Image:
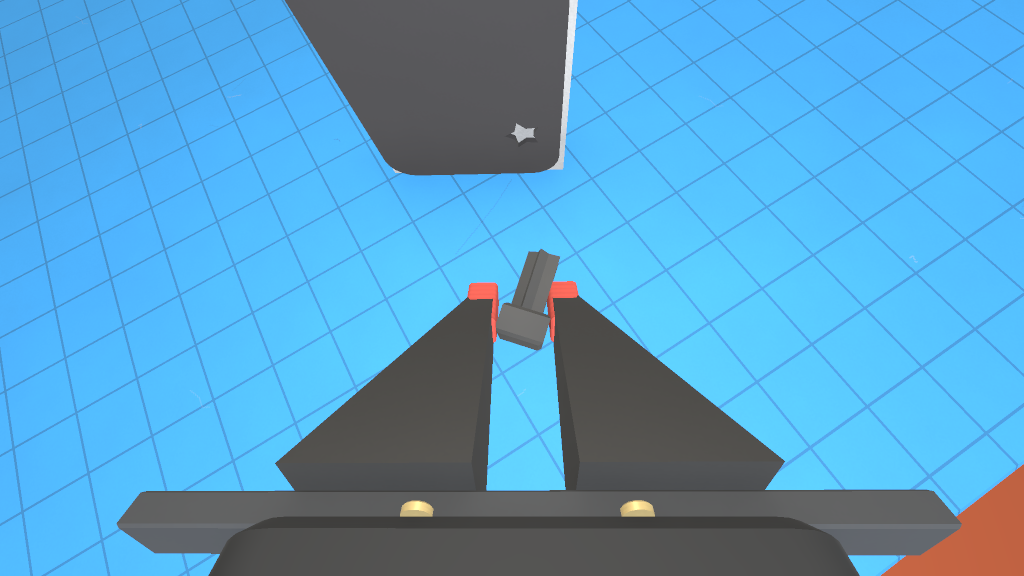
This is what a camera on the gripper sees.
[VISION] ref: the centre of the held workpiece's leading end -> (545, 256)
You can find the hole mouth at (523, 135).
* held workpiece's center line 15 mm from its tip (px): (531, 300)
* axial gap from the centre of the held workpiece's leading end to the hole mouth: 50 mm
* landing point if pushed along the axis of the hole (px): (545, 122)
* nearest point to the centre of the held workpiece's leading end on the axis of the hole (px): (520, 263)
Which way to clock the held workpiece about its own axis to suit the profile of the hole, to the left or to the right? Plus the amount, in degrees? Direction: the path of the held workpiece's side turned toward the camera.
3° left
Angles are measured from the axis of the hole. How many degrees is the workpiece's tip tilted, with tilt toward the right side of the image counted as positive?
17°
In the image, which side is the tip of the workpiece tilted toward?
Right
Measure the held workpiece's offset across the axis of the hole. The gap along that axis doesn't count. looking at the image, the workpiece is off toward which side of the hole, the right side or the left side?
the right side
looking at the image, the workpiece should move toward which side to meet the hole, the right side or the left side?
the left side
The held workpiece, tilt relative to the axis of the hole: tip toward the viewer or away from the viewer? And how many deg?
2° toward
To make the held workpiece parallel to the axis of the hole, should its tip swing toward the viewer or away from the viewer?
away
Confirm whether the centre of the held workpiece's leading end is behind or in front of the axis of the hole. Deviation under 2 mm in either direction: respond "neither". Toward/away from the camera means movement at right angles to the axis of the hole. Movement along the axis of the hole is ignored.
in front
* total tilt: 17°
